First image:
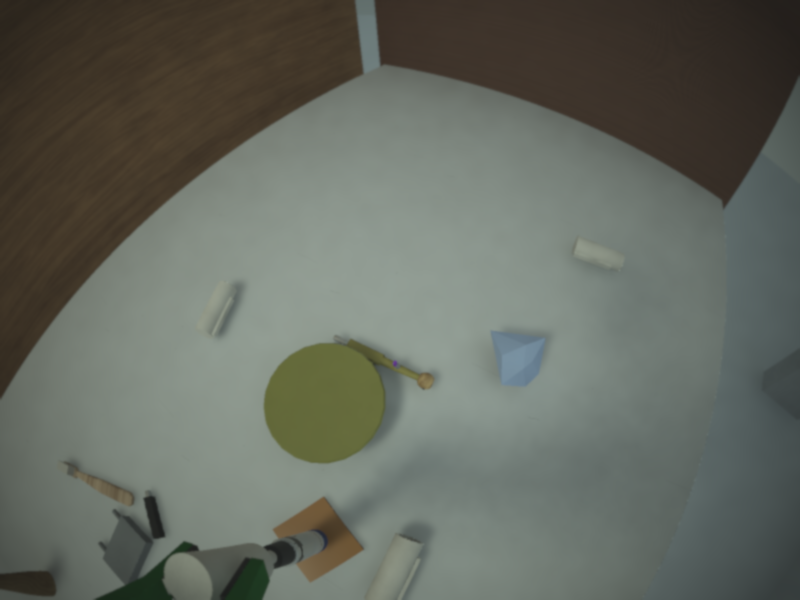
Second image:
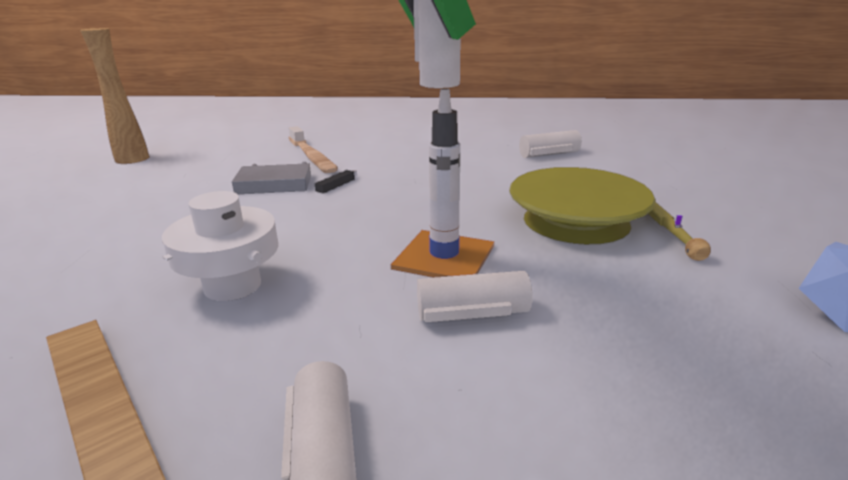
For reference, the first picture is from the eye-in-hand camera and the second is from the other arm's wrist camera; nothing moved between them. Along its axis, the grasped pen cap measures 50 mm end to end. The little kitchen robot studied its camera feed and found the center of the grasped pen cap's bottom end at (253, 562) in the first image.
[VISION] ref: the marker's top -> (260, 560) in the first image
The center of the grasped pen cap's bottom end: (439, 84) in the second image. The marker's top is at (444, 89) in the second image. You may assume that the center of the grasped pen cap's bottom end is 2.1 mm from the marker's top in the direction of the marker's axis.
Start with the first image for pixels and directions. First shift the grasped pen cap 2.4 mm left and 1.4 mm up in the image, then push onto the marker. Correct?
No. That move goes the wrong way. Shift the grasped pen cap 2.4 mm right and 1.4 mm up in the image. Then guide it straight on.
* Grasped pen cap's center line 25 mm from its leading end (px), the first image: (225, 571)
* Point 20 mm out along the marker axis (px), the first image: (240, 566)
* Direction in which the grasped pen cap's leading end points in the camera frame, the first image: [0.05, 0.53, 0.85]
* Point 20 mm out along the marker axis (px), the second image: (445, 44)
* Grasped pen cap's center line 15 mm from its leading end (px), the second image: (439, 51)
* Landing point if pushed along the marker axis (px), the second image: (439, 88)
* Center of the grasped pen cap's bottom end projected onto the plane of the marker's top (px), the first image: (256, 562)
